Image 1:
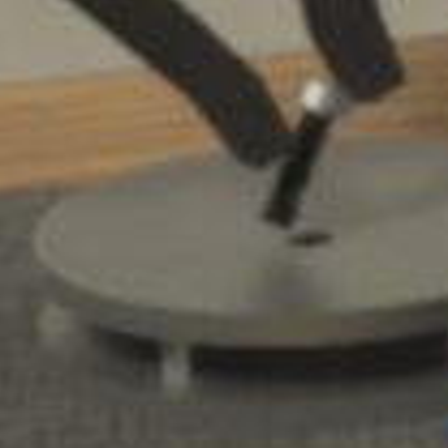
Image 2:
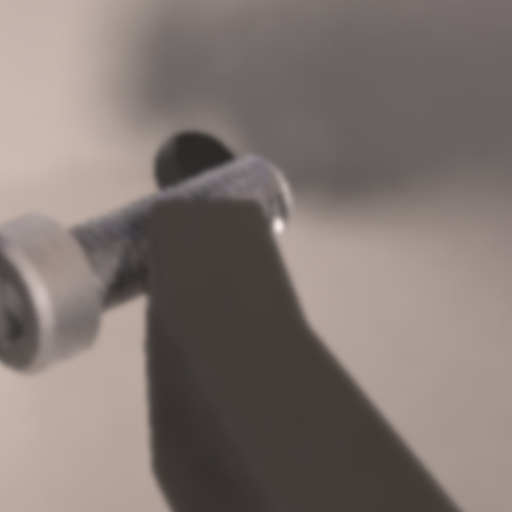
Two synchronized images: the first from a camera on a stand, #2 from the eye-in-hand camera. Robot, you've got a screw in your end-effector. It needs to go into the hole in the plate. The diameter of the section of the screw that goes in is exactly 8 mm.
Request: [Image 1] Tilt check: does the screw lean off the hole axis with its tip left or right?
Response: left
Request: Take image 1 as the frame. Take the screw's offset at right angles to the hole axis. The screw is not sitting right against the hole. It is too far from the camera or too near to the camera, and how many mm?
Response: Too near to the camera, by 3.5 mm.
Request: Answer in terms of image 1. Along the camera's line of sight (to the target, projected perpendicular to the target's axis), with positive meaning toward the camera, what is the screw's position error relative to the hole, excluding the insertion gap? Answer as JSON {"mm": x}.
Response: {"mm": 3.5}
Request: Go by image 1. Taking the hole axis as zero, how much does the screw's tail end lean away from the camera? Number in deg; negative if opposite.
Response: +13.8
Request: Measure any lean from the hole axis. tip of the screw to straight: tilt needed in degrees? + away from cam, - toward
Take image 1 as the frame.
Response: +13.8°
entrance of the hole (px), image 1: x=309, y=239
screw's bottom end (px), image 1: x=272, y=228
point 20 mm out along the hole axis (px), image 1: x=303, y=142
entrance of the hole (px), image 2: x=197, y=174
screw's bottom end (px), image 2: x=263, y=195
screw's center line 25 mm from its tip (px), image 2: x=50, y=285
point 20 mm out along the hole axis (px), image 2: x=121, y=259
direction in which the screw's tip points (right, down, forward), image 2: [0.78, -0.25, 0.57]
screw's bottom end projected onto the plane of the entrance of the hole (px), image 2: x=275, y=179
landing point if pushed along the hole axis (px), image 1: x=274, y=248
